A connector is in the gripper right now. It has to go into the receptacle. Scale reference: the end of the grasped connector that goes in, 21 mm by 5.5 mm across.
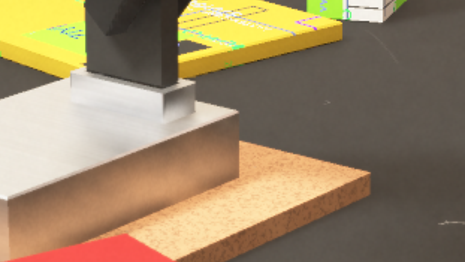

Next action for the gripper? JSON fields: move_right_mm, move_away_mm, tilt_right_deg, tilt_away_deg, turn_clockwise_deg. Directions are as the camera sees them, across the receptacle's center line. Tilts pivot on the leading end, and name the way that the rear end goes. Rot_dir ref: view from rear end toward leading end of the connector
{"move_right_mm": 0.0, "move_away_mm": 0.0, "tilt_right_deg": 0, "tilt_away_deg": 0, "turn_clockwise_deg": 0}
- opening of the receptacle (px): (132, 77)
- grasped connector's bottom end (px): (132, 76)
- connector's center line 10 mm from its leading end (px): (131, 30)
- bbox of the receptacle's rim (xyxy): [84, 65, 180, 89]
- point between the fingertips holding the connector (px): (129, 16)
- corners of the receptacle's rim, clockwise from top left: (84, 71), (103, 65), (180, 82), (161, 89)
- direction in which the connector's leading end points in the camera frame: [0.02, 0.96, 0.28]
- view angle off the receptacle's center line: 74°
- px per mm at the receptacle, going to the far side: 1.3
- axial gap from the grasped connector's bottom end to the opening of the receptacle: 0.2 mm
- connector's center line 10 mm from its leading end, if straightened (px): (131, 30)
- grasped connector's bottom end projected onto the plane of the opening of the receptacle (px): (132, 77)
